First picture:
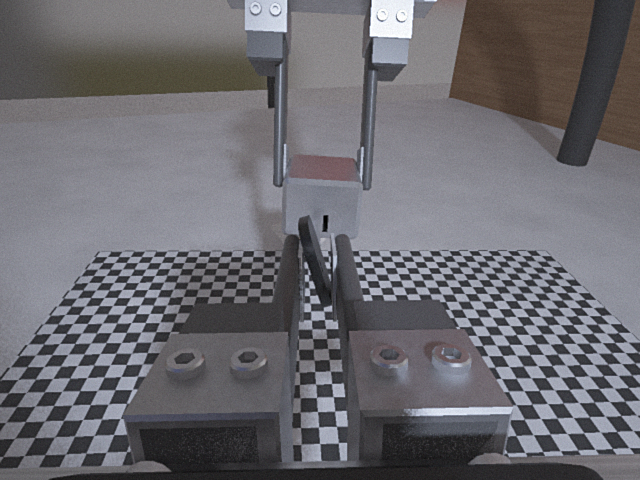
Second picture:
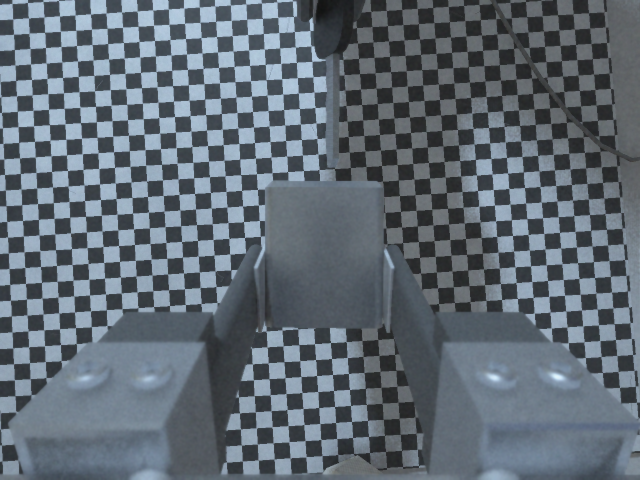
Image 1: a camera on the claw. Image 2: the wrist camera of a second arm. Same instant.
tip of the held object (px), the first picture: (316, 228)
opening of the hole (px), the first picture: (325, 223)
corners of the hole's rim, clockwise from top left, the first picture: (323, 214), (328, 215), (327, 232), (322, 231)
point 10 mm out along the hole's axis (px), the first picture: (325, 233)
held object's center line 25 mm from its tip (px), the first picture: (316, 243)
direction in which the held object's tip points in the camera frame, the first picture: [-0.02, -0.25, 0.97]
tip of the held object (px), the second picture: (331, 167)
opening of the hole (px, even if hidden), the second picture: (319, 186)
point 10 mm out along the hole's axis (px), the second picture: (319, 155)
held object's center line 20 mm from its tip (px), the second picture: (331, 101)
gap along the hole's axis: 6.1 mm
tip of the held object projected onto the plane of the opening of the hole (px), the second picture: (331, 186)
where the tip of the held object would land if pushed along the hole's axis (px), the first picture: (316, 222)

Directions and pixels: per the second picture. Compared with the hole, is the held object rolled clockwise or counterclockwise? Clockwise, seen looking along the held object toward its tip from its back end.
counterclockwise

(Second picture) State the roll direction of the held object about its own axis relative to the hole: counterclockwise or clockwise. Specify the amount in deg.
20 degrees counterclockwise

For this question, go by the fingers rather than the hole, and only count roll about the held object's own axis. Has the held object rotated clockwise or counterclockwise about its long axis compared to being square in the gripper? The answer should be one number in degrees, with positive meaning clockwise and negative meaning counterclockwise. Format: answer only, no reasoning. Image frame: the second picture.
-16

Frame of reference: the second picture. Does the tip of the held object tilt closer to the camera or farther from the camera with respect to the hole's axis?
farther

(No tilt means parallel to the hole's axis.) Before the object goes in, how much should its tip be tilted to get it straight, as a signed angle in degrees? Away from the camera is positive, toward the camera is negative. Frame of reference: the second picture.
-12°

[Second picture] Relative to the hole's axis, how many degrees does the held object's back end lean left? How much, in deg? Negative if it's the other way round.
0
